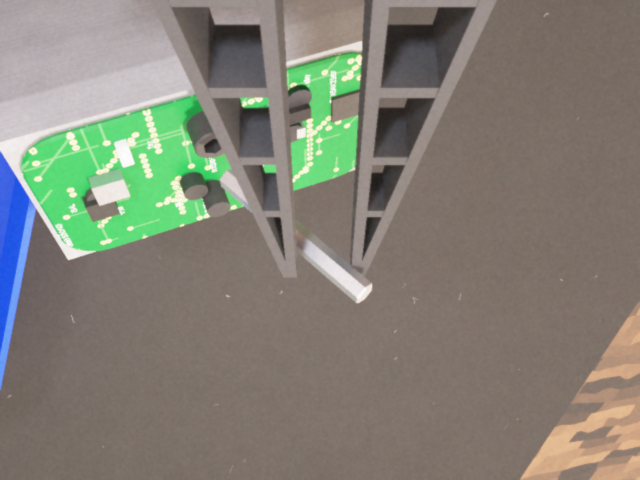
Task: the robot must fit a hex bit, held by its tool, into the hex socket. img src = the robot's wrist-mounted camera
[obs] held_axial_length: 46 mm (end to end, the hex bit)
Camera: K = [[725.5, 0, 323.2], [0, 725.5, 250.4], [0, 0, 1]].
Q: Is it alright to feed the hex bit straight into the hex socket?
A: Not yet. Swing the hex bit's tail end 24.6° left and 3.4° closer to the camera, pivoting on its leading end. Shift the hex bit 2.2 mm farther from the camera. Then push it straight in.
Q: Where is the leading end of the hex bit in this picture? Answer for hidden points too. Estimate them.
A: [227, 176]
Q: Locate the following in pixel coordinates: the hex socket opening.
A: [214, 146]
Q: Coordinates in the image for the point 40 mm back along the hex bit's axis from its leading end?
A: [346, 278]
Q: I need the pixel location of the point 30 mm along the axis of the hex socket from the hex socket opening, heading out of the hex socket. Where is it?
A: [251, 241]
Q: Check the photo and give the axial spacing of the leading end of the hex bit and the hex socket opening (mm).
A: 11.7 mm
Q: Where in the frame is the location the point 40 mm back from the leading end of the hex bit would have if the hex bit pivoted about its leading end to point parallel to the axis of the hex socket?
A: [282, 315]
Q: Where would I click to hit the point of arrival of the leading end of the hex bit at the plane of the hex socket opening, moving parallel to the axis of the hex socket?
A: [213, 140]
